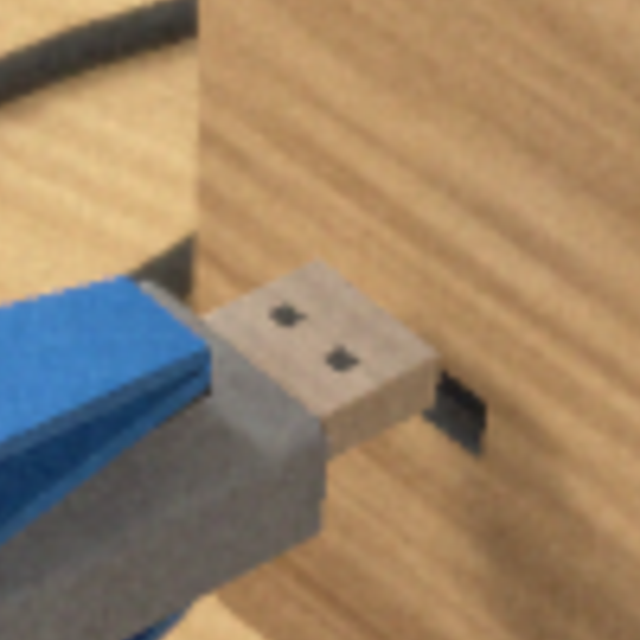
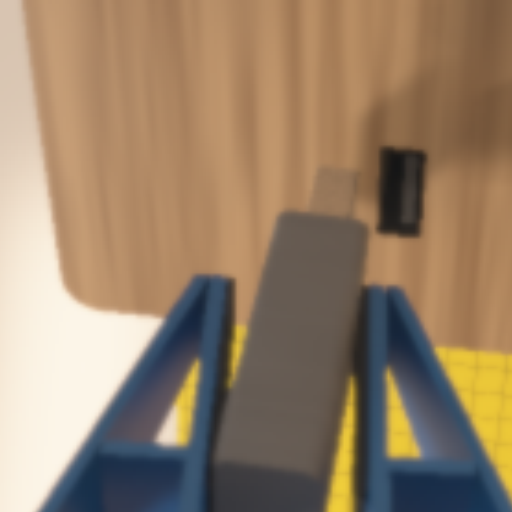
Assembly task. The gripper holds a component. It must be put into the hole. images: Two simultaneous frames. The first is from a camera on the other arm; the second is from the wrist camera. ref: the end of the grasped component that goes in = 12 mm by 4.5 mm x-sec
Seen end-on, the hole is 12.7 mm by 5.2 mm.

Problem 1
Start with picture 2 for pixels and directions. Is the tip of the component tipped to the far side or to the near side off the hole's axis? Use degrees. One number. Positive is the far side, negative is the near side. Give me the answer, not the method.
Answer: 0
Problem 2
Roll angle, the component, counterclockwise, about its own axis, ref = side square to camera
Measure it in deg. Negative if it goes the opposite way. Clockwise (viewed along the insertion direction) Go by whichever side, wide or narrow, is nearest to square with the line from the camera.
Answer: 6
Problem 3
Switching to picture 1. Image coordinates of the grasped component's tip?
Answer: (378, 330)
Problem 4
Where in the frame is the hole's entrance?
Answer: (419, 384)
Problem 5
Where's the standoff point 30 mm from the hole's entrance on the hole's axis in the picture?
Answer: (63, 573)
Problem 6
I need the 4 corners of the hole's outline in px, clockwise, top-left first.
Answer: (357, 306), (487, 401), (482, 462), (354, 367)
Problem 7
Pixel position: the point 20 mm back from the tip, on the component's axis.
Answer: (137, 455)
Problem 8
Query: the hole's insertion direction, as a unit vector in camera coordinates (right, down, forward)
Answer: [0.76, -0.39, 0.51]
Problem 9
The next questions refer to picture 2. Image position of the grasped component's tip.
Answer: (335, 209)
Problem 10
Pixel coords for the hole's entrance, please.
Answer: (401, 193)
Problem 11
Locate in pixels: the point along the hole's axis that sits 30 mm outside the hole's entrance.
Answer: (367, 381)
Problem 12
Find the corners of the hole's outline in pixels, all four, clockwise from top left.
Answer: (379, 145), (427, 150), (421, 239), (376, 234)
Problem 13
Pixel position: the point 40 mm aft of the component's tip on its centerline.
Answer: (274, 482)
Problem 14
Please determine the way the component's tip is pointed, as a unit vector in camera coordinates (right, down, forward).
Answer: [0.13, -0.71, 0.69]
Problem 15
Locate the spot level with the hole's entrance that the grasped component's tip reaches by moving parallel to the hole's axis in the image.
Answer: (340, 186)
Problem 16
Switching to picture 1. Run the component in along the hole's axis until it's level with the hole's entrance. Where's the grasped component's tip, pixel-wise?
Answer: (426, 304)
